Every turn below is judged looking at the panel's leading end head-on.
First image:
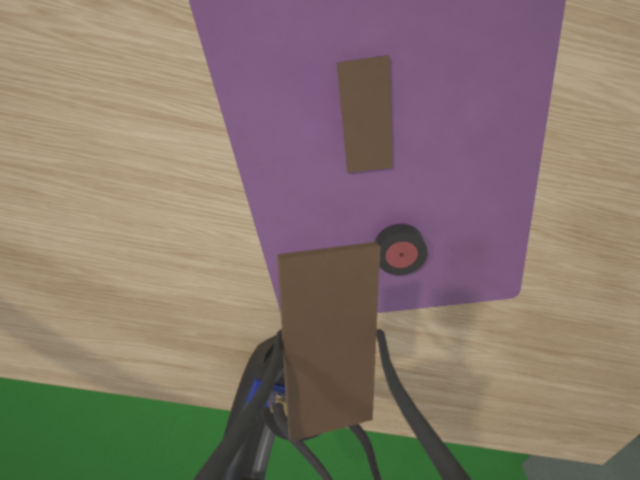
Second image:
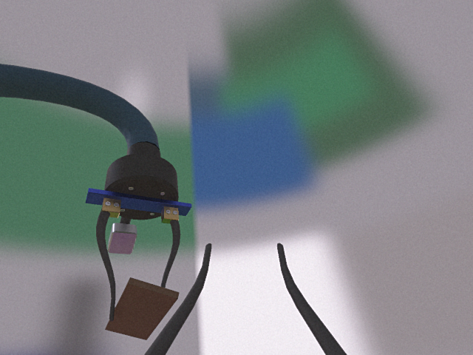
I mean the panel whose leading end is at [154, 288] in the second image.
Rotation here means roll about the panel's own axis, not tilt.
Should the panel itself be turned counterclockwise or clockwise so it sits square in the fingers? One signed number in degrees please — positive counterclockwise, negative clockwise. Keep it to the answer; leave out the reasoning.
18
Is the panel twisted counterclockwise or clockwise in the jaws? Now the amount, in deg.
18 deg clockwise
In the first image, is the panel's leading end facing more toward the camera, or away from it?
Away
